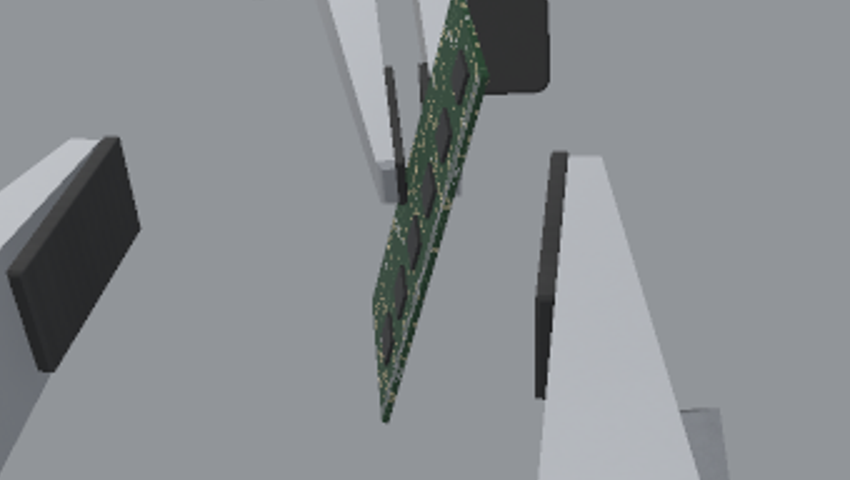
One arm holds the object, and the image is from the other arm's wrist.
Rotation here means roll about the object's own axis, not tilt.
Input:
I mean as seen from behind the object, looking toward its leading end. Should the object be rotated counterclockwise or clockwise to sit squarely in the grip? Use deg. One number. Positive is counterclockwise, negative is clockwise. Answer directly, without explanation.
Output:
-18
